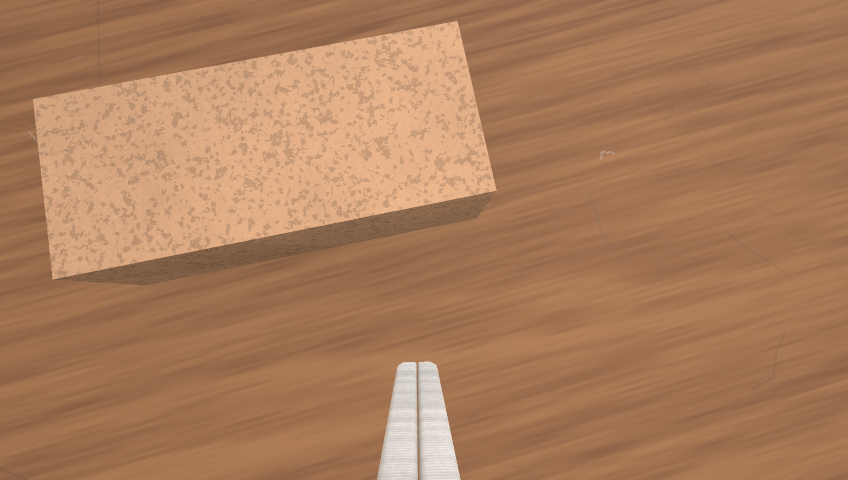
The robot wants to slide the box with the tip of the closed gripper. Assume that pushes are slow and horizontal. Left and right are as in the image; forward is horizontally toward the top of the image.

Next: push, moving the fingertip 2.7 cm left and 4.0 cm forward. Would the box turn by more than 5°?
No

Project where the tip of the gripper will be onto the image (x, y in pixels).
(291, 185)

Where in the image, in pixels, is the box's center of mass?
(285, 166)
